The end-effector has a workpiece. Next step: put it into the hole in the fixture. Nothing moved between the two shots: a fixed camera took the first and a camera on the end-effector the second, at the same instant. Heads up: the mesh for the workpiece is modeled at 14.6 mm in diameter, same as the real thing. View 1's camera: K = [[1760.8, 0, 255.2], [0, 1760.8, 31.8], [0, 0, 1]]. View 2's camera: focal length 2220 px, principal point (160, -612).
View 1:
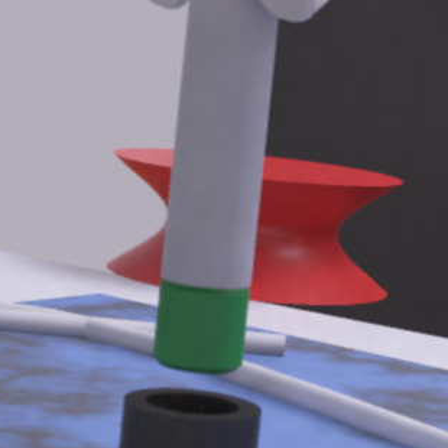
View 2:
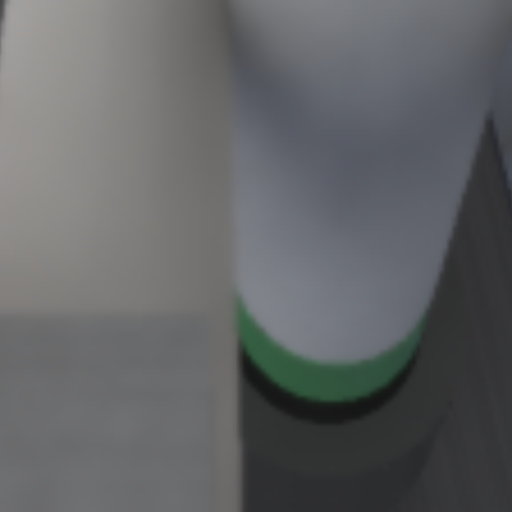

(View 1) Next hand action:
It's lined up and straight, so guide it straight in.
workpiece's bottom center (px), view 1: (196, 365)
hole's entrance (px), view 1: (192, 403)
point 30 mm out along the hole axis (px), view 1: (212, 218)
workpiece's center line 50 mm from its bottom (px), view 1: (228, 57)
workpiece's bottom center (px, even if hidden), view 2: (328, 298)
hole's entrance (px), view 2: (324, 316)
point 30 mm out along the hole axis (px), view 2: (340, 213)
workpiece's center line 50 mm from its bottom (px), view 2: (357, 87)
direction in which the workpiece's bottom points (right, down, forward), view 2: [0.03, 0.57, 0.82]
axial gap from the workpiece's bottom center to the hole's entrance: 6.1 mm
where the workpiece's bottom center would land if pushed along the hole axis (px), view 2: (325, 317)
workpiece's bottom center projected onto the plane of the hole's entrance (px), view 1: (192, 403)
